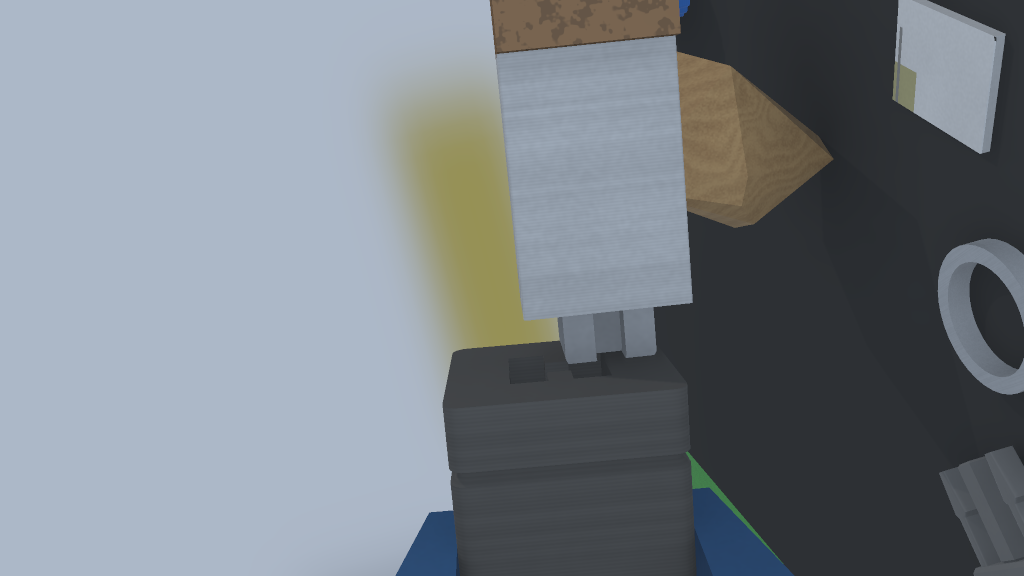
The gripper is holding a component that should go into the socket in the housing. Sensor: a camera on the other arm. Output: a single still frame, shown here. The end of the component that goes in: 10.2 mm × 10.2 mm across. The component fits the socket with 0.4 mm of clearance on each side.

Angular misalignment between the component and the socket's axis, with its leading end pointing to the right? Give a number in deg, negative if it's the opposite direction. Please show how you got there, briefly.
Leading end at x=606, y=348
30 mm back along its center line: x=584, y=89
If it were straight, that would be at x=588, y=88
The difference has a component of 4.8 px to the left
At about 8.99 px/mm, that's 4.8 / 8.99 = 0.5 mm
Its rear end leans asin(0.5 / 30) = 1° that way, so its leading end points to the right
Answer: 1
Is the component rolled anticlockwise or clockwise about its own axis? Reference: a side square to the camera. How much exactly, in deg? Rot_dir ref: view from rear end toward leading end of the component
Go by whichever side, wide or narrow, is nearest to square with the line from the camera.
anticlockwise, 6°
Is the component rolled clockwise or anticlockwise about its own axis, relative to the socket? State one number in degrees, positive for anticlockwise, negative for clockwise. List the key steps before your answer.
Across its leading end, its midline runs from x=565, y=352 to x=646, y=344
Matched to the socket, that would run from x=565, y=352 to x=646, y=344
So it's rolled about 0°
Answer: 0
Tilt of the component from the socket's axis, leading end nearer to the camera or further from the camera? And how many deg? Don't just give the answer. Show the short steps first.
If it were straight, the component would be seen about 76° from end-on
It's seen about 75° from end-on
Its rear end leans 76 - 75 = 1° nearer to the camera, so its leading end points further from the camera
Answer: further, 1°
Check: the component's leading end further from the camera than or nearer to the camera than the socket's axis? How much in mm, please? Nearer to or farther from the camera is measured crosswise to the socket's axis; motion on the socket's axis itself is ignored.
further, 5.4 mm
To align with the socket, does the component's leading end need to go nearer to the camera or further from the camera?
nearer
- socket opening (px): x=557, y=366
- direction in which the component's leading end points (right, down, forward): [0.10, 0.97, 0.20]
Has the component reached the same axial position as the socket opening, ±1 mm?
yes
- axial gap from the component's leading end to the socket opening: 0.3 mm
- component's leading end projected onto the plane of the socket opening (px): x=606, y=351
